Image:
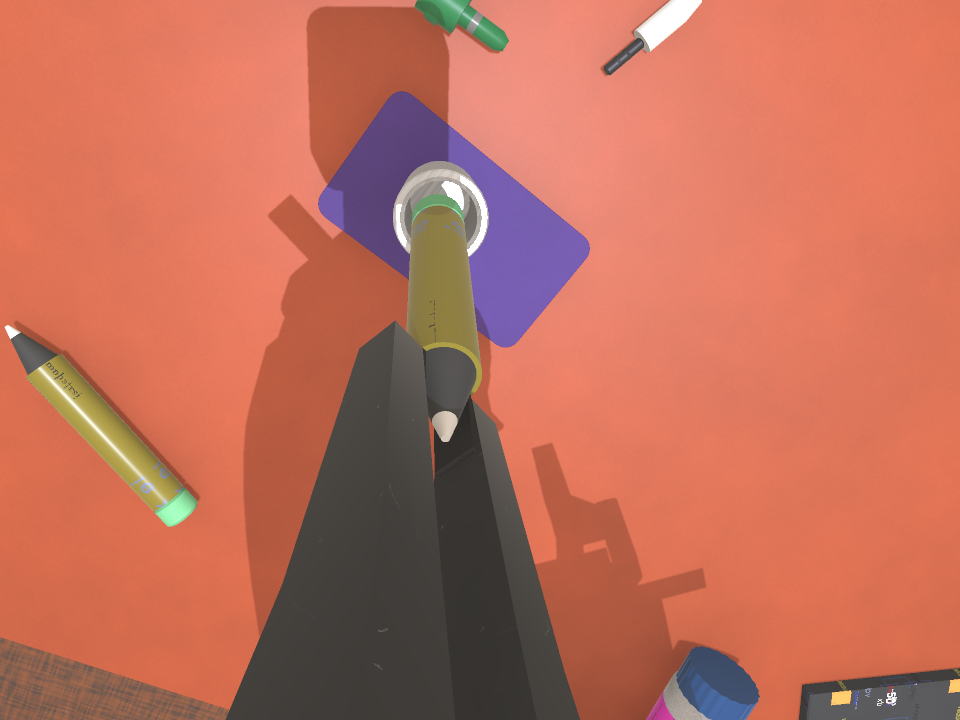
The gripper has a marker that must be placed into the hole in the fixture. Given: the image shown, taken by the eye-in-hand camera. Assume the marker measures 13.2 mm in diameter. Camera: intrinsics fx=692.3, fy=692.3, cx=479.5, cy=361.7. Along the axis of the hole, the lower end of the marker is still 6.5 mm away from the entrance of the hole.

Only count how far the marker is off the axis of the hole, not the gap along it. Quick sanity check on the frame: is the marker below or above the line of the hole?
Above

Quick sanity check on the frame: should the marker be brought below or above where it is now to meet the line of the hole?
Below

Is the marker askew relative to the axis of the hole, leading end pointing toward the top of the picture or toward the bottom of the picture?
Up

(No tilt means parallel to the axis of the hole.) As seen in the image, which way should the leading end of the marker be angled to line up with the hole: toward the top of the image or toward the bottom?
bottom
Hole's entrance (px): [440, 218]
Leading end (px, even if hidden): [437, 217]
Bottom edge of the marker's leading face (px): [438, 238]
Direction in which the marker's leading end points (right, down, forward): [-0.06, -0.55, 0.83]
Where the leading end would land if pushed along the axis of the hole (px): [437, 214]
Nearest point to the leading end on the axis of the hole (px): [441, 221]
